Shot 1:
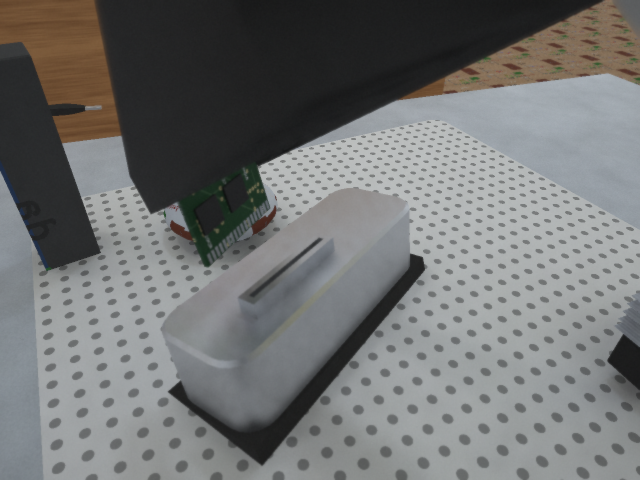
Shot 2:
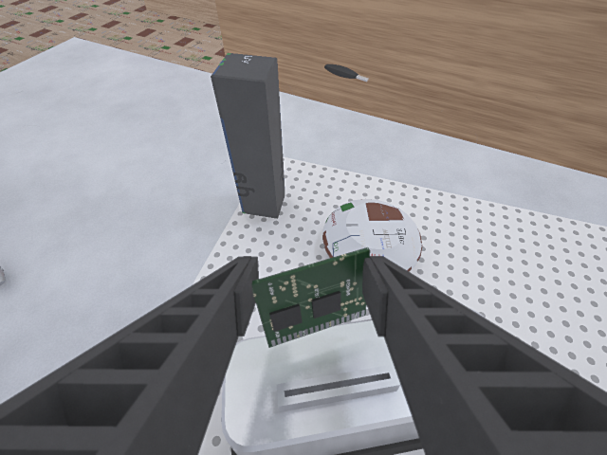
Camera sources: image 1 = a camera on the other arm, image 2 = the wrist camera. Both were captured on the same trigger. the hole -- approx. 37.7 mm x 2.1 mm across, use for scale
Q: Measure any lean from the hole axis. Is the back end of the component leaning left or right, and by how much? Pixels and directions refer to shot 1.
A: Left, 6°

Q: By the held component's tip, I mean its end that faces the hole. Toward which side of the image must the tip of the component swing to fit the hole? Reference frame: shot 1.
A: Left

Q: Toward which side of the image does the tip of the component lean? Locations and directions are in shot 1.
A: Right

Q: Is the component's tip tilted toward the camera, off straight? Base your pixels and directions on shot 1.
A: Yes.

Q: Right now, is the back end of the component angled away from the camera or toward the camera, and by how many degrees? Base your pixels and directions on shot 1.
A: Away from the camera, 2 degrees

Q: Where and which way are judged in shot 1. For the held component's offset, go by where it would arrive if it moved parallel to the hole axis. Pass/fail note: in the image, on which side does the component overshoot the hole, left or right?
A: Left

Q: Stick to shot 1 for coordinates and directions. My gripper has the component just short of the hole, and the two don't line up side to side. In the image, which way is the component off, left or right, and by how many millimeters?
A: Left, 14.0 mm

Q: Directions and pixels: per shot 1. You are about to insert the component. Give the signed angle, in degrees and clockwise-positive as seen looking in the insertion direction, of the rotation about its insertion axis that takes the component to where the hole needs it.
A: +9°

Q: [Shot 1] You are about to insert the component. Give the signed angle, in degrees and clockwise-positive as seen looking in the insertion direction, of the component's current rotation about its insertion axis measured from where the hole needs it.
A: -9°

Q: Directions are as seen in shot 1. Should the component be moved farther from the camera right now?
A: No

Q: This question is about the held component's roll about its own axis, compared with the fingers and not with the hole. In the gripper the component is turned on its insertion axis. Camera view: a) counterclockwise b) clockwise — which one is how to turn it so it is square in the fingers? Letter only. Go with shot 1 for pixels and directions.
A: b
